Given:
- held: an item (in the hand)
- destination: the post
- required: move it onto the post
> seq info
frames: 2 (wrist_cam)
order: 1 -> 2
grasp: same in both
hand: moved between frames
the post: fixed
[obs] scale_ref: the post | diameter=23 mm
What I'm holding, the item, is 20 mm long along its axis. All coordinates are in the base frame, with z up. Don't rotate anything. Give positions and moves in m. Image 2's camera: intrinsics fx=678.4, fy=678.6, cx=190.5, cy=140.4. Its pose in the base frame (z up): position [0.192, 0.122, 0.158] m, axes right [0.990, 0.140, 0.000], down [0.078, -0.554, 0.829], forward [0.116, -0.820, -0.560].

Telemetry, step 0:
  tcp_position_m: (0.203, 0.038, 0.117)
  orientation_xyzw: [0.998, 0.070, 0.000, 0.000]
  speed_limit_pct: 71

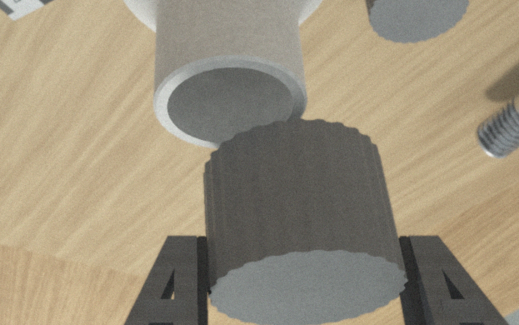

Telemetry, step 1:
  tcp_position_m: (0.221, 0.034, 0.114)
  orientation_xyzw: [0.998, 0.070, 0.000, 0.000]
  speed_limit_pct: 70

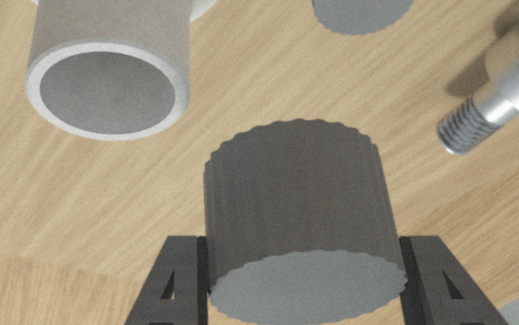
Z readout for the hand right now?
0.114

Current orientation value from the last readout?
[0.998, 0.070, 0.000, 0.000]

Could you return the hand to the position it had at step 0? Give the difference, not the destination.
(-0.018, 0.004, 0.003)

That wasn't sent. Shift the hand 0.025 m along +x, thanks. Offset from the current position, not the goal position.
(0.025, 0.000, 0.000)
